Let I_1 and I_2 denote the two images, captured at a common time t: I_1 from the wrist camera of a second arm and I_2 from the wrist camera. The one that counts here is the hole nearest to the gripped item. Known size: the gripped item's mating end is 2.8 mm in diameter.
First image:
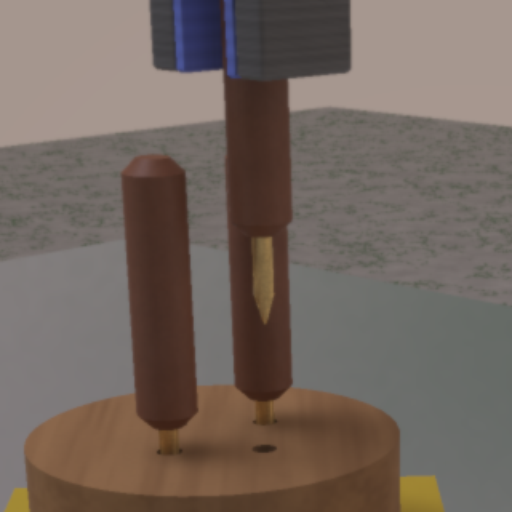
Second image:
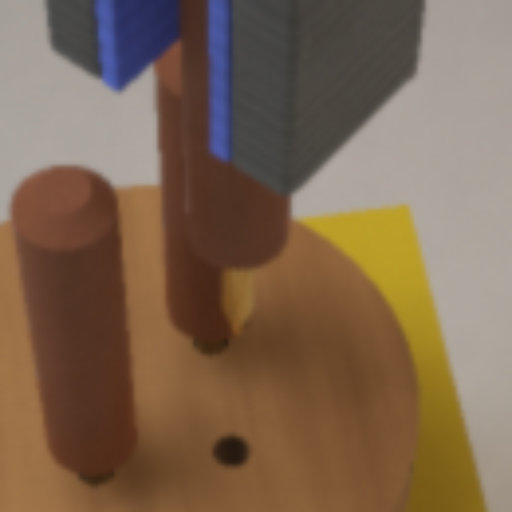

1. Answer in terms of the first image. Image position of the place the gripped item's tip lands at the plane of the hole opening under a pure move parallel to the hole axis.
[269, 446]

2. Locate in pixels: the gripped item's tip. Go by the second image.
[237, 332]

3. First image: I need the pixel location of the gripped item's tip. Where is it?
[265, 324]

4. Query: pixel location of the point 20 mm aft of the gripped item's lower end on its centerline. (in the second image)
[238, 186]

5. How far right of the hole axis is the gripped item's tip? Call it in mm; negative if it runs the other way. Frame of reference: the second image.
1

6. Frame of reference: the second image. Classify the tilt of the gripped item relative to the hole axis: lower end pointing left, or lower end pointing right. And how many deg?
0 degrees

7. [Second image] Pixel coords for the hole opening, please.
[231, 451]

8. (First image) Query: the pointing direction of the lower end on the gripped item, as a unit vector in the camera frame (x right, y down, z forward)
[0.00, 0.94, 0.34]

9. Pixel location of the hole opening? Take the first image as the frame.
[264, 448]

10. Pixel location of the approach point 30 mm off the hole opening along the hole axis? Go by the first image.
[256, 239]

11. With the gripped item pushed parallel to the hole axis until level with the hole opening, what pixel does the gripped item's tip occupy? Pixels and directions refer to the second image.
[237, 440]

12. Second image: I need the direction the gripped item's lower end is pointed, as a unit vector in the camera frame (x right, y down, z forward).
[0.00, 0.46, 0.89]

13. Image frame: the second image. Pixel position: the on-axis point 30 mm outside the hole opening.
[231, 259]

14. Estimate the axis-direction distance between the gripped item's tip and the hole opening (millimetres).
18 mm

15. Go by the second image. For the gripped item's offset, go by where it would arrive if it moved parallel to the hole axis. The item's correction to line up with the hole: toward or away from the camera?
Toward

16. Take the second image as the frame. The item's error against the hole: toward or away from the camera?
Away

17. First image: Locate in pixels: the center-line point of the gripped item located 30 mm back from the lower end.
[256, 105]
